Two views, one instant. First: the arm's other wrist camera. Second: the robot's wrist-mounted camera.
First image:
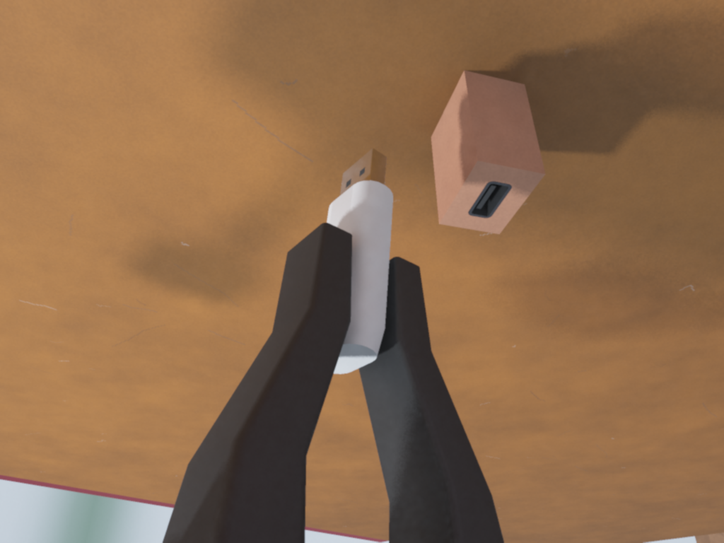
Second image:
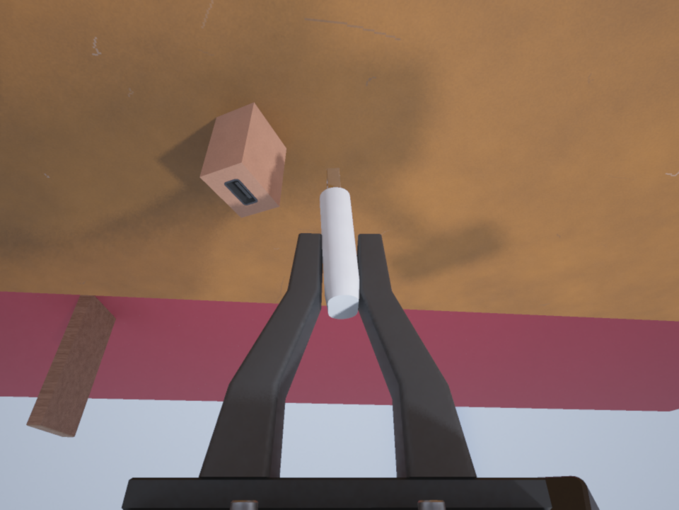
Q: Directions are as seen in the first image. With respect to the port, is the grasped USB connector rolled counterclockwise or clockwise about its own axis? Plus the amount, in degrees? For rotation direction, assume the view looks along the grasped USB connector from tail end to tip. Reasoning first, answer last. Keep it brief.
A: Across its tip, its midline runs from (357, 160) to (371, 169)
Matched to the port, that would run from (355, 162) to (373, 167)
So it's rolled about 24° clockwise
=> clockwise, 24°

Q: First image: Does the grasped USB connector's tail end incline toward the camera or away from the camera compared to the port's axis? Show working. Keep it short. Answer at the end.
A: Tip at (364, 165)
50 mm back along its center line: (345, 347)
If it were straight, that would be at (365, 350)
The difference has a component of 3.5 px toward the camera
At about 2.36 px/mm, that's 3.5 / 2.36 = 1.5 mm
Its tail end leans asin(1.5 / 50) = 2° that way, so its tip points away from the camera
=> toward

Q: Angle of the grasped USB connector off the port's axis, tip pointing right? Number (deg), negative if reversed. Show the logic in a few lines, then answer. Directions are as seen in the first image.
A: Tip at (364, 165)
50 mm back along its center line: (345, 347)
If it were straight, that would be at (365, 350)
The difference has a component of 18.8 px left
At about 5.0 px/mm, that's 18.8 / 5.0 = 3.8 mm
Its tail end leans asin(3.8 / 50) = 4° that way, so its tip points right
=> +4

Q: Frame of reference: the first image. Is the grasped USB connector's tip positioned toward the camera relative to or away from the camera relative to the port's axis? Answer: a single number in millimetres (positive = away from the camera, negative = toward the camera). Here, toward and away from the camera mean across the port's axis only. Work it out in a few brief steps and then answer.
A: The first image: tip at (364, 165), port at (489, 200)
The second image: tip at (332, 180), port at (241, 192)
Let g be the gap along the axis, d the offset away from the first image's camera, and s the offset to the right in the first image
s ≈ -30.9 mm
In the first image it looks -13.8 mm out along the axis: 0.77 g + 0.63 d + 0.08 s = -13.8
In the second image it looks 31.0 mm across the axis (right is positive): -0.91 d - 0.41 s = 31.0
Solving: g = 1.8 mm, d = -20.1 mm
=> -20.1
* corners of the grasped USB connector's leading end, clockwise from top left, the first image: (342, 173), (372, 147), (387, 156), (356, 181)
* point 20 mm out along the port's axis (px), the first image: (499, 261)
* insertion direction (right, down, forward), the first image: [0.00, -0.83, 0.55]
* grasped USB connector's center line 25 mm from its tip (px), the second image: (337, 233)
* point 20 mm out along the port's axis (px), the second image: (233, 234)
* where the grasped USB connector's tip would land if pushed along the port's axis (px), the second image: (332, 176)
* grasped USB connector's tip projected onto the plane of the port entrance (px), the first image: (364, 160)
